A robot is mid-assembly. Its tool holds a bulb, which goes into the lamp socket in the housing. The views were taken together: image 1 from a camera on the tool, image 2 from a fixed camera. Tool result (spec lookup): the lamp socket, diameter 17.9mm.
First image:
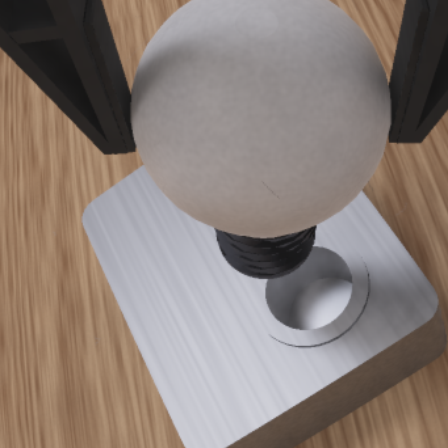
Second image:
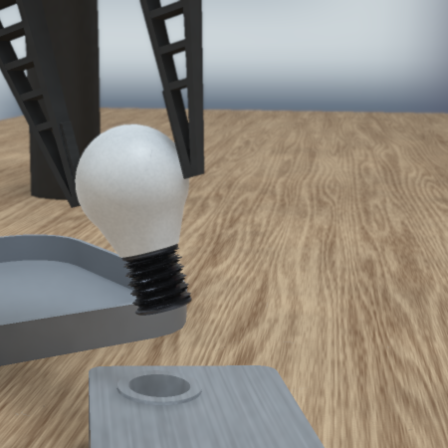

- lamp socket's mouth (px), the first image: (308, 287)
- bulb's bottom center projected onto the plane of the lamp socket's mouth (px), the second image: (162, 386)

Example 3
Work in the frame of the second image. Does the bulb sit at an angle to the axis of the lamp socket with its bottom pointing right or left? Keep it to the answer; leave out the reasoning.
right

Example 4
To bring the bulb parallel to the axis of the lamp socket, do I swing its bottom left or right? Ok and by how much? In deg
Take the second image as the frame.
left, 15.3°

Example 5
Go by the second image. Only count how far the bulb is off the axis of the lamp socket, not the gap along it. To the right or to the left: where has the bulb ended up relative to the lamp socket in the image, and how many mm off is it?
To the right, 0.9 mm
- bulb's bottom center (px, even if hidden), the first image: (266, 235)
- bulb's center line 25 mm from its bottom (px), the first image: (262, 157)
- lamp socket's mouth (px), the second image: (159, 385)
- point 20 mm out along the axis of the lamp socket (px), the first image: (278, 245)

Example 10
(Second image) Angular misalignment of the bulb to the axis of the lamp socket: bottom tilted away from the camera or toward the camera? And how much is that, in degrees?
toward, 8.0°

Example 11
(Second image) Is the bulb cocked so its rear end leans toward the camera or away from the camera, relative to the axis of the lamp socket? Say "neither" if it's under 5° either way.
away
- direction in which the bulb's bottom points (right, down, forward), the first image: [0.08, 0.30, 0.95]
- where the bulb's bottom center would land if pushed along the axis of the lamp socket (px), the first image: (302, 286)
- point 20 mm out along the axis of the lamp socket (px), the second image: (160, 319)
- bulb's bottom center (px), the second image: (164, 307)
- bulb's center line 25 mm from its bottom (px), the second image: (142, 222)
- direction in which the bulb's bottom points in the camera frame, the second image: [0.25, 0.96, 0.08]

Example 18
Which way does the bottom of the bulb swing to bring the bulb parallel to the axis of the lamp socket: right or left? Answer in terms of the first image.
right

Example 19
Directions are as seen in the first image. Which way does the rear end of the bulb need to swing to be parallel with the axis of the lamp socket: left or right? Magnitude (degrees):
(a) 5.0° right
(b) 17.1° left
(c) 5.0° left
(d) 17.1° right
b
